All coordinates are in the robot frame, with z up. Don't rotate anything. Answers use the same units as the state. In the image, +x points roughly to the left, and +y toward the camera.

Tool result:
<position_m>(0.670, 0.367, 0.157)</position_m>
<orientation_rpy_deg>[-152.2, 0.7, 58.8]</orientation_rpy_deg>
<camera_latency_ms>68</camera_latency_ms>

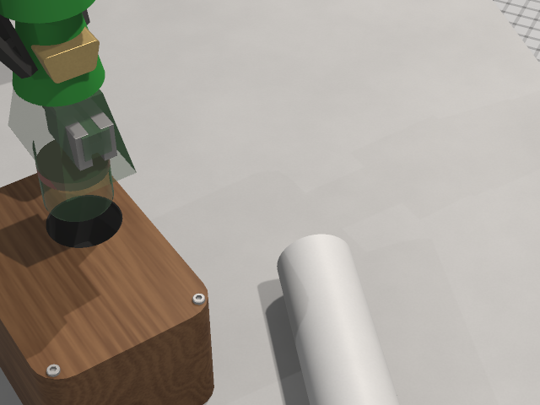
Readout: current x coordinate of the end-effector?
0.670
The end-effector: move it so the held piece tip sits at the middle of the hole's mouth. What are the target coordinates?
(0.670, 0.367, 0.145)
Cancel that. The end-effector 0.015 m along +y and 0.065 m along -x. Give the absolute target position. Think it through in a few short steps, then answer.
Now at (0.670, 0.367, 0.157)
Move by (-0.065, 0.015, 0.000)
x: 0.670 - 0.065 = 0.605
y: 0.367 + 0.015 = 0.382
z: 0.157 + 0.000 = 0.157
Answer: (0.605, 0.382, 0.157)
